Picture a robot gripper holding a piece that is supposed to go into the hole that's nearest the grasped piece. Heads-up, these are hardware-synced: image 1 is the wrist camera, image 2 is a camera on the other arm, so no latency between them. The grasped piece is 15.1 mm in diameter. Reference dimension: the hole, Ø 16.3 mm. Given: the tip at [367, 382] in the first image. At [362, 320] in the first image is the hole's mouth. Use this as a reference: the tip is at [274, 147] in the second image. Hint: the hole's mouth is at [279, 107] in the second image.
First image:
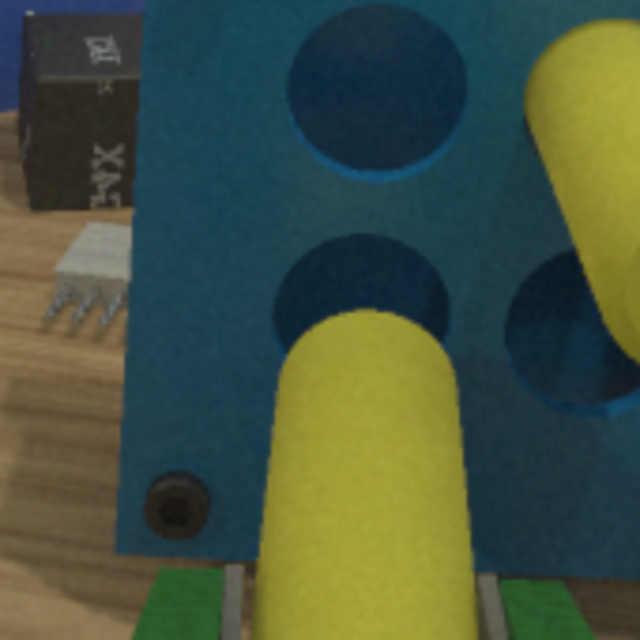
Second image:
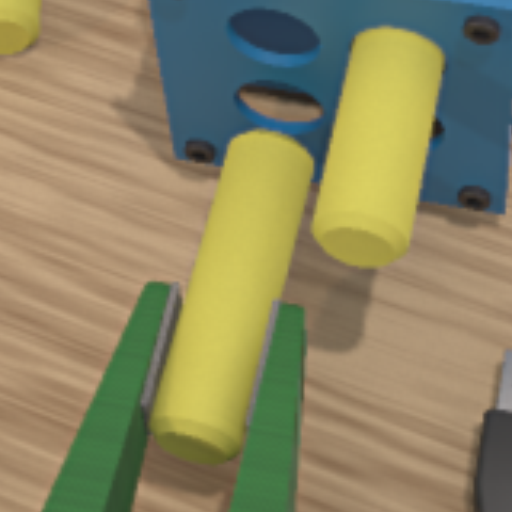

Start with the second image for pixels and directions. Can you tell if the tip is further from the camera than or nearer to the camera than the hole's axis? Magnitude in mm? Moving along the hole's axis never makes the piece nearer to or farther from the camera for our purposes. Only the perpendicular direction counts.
2.0 mm further
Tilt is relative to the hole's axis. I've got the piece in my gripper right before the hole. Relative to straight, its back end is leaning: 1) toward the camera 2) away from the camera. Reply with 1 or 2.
2
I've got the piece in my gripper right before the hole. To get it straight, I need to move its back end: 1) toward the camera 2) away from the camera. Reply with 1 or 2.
1
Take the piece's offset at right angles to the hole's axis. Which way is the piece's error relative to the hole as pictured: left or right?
Right
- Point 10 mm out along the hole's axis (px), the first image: [365, 377]
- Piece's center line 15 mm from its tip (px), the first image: [366, 494]
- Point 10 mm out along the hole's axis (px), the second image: [266, 156]
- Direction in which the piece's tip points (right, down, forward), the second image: [0.26, -0.75, 0.61]
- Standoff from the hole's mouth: 6.8 mm
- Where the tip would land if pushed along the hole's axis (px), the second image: [282, 114]
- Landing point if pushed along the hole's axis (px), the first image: [365, 343]
